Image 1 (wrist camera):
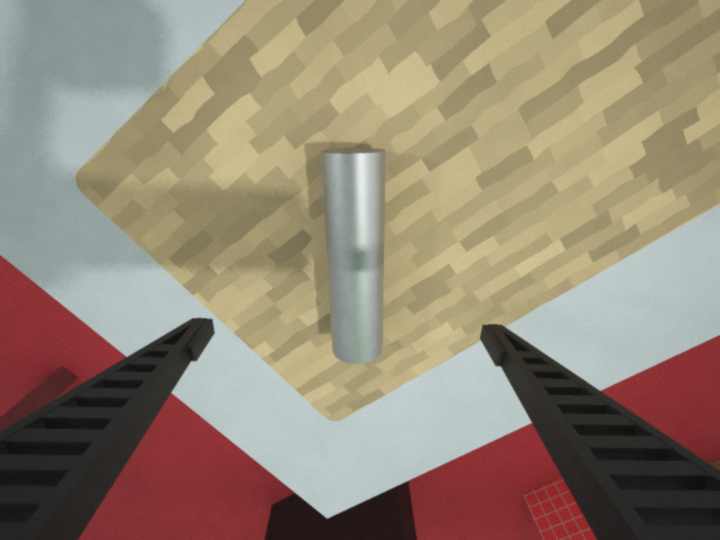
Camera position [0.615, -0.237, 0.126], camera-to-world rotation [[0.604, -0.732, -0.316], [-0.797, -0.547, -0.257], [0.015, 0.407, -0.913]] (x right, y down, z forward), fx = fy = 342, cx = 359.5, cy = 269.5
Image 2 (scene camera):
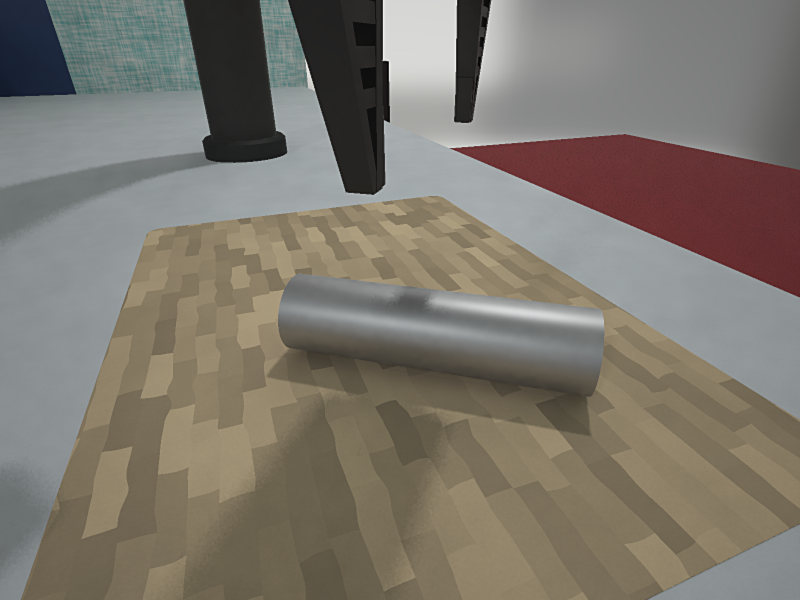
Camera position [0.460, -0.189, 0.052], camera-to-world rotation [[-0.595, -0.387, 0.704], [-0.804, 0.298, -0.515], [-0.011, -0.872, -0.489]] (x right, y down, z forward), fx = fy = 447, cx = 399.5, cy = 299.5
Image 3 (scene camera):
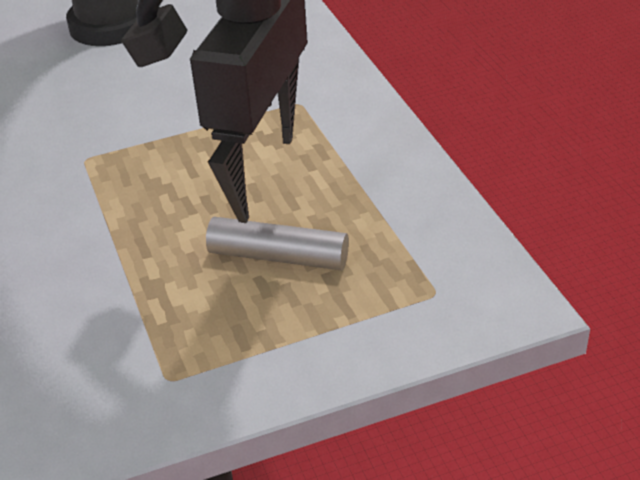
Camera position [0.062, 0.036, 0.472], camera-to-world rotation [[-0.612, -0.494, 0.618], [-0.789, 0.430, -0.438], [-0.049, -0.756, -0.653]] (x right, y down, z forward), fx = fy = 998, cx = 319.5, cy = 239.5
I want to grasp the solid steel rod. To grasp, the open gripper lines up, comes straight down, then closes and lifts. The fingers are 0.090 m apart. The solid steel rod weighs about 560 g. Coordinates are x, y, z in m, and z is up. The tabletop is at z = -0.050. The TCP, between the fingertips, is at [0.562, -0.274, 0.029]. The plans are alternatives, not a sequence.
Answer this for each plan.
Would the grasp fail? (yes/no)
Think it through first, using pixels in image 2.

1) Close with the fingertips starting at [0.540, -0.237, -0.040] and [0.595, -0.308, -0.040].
Open fingertips: [373, 424] and [436, 283]
Their height above the table: 0.010 m
Way in: clear.
The fingers overlap it by 0.019 m from their tips.
Width at the pads: 0.028 m
Once gripped, the pads press on it head-on.
Weight: about 560 g
Center of mass: [433, 330], 0.008 m horizontally from the middle of where it's gripped
The pads can hold that.
Answer: no

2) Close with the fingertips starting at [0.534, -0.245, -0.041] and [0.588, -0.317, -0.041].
Open fingertips: [407, 428] and [462, 286]
Their height above the table: 0.009 m
Way in: clear.
The fingers overlap it by 0.020 m from their tips.
Width at the pads: 0.028 m
Once gripped, the pads press on it head-on.
Weight: about 560 g
Center of mass: [433, 330], 0.002 m horizontally from the middle of where it's gripped
The pads can hold that.
Answer: no
